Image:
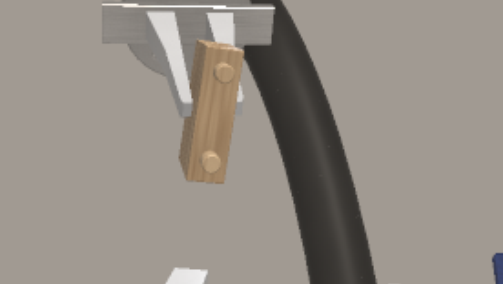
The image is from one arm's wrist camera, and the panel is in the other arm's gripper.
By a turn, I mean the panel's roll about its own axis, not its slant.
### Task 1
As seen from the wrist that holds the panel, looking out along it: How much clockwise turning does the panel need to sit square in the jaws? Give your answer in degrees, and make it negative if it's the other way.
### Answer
+7.8
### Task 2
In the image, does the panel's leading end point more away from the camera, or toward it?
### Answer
Toward
